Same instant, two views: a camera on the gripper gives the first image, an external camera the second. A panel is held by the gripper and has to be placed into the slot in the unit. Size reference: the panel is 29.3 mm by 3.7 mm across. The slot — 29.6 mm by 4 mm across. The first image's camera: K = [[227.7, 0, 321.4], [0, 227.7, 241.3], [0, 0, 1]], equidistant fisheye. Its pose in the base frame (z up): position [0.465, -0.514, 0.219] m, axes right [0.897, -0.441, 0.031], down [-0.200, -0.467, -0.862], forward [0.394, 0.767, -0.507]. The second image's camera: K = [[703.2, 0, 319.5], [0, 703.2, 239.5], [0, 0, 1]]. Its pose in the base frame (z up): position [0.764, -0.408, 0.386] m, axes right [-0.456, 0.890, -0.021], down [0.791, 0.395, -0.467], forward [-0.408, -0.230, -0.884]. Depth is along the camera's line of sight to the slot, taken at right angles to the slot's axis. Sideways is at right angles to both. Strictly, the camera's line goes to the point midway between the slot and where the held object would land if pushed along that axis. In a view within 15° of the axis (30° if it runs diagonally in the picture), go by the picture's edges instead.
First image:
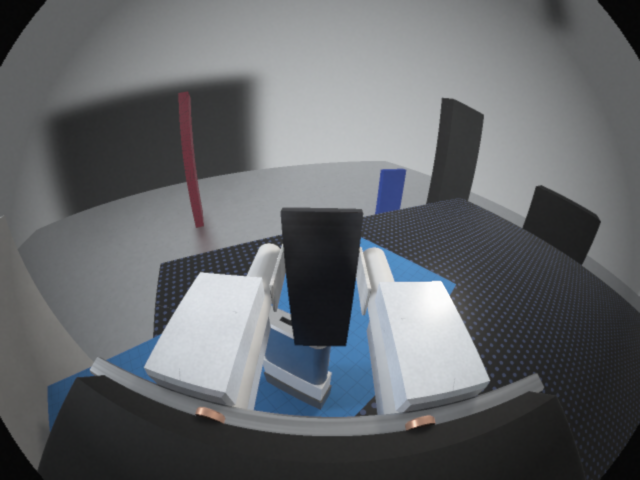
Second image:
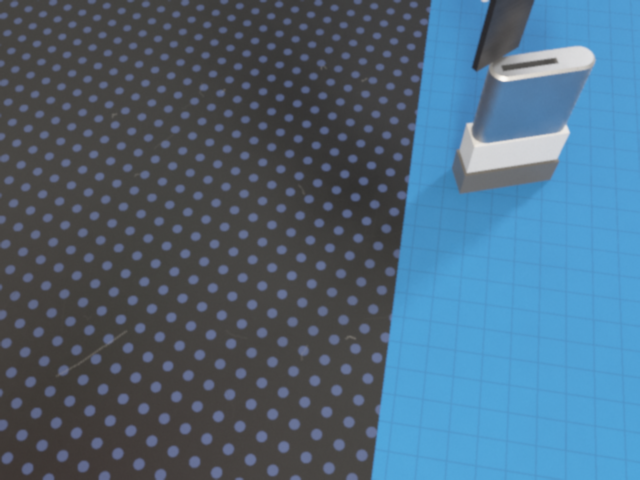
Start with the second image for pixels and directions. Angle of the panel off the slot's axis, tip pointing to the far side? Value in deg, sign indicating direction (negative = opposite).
-1

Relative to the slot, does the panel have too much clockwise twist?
No.
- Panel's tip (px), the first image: (320, 343)
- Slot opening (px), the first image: (300, 327)
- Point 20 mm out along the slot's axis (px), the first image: (299, 305)
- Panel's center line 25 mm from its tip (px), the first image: (320, 315)
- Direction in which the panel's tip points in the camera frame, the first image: [-0.01, 0.86, 0.50]
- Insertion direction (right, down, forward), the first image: [-0.03, 0.86, 0.51]
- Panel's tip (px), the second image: (495, 57)
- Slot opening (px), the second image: (529, 64)
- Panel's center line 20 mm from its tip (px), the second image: (504, 28)
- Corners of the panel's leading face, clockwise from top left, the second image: (471, 67), (513, 43), (518, 47), (476, 72)
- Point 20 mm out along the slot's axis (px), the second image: (539, 36)
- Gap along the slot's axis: 1.8 mm
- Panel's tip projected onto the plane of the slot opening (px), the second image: (494, 60)
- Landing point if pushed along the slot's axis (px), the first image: (320, 345)
